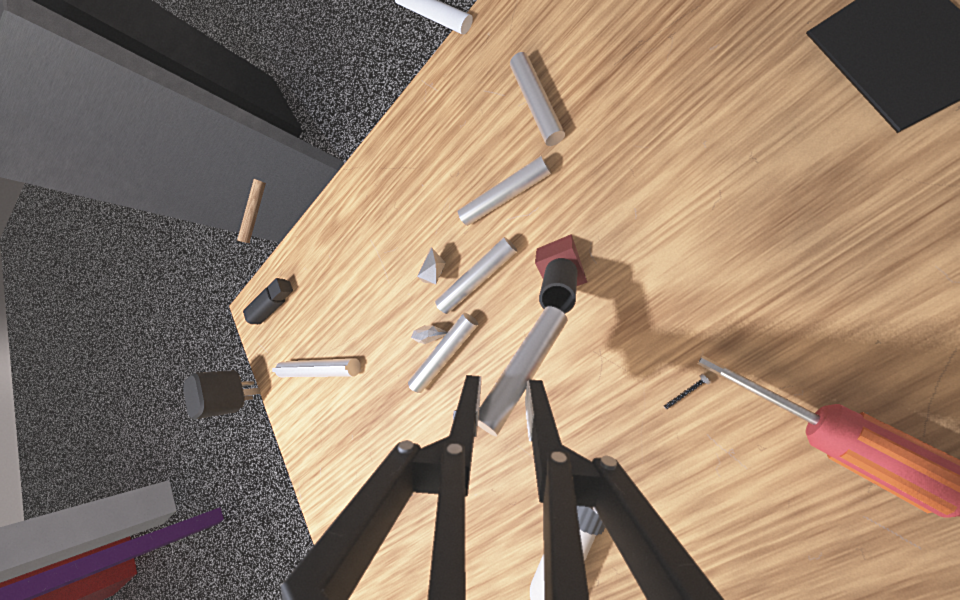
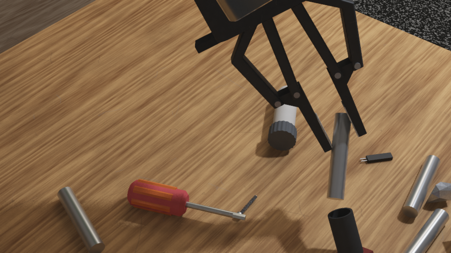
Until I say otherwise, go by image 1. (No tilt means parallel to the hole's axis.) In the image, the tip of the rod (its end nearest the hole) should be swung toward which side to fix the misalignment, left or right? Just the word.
left
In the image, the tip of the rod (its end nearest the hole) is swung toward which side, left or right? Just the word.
right
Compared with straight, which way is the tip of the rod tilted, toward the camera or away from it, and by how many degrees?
Toward the camera, 28°
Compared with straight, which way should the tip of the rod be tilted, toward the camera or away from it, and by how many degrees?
Away from the camera, 28°
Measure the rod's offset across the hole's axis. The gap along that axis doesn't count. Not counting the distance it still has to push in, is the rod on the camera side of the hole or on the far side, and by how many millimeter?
On the far side, 3 mm.
